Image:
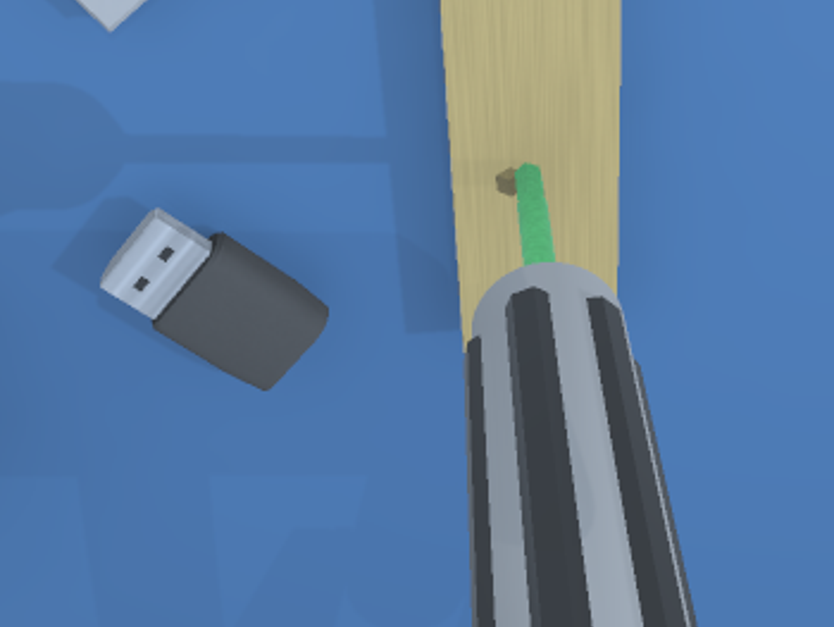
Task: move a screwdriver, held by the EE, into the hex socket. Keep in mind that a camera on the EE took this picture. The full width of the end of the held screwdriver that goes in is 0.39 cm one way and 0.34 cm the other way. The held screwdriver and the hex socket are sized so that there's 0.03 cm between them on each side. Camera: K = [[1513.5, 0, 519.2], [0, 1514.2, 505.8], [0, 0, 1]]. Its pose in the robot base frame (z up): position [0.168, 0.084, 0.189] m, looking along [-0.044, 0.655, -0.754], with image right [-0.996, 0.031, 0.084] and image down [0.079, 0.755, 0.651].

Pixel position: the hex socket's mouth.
(510, 182)
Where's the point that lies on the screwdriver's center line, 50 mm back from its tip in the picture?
(552, 363)
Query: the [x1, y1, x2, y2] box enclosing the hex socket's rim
[496, 167, 525, 196]
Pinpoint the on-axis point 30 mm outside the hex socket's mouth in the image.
(530, 305)
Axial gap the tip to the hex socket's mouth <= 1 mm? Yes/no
Yes
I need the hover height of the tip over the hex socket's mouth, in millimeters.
0.6 mm
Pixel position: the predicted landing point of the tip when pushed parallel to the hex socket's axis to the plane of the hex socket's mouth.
(528, 172)
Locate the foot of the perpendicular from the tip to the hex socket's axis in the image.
(511, 184)
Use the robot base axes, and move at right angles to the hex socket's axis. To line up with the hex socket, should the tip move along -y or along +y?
+y
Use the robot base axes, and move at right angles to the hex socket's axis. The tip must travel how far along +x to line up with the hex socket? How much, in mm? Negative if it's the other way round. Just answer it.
2.4
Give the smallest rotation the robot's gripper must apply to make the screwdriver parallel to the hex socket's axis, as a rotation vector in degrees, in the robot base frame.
[-5, -2, 0]
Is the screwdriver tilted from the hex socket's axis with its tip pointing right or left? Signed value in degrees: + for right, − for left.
1
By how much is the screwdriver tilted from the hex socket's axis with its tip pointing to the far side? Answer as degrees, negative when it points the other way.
6
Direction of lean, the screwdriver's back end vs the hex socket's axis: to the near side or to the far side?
Near side
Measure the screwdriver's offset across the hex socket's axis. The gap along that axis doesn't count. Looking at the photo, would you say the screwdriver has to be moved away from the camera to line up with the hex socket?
Yes
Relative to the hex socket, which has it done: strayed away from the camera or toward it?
toward
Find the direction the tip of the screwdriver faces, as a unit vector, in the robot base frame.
[-0.04, 0.09, -0.99]
